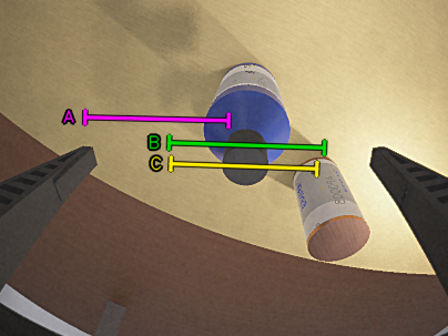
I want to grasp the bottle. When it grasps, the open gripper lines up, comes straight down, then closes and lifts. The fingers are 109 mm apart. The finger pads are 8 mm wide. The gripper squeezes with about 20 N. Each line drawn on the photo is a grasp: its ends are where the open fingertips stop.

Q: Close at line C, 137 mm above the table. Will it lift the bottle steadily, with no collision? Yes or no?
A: No
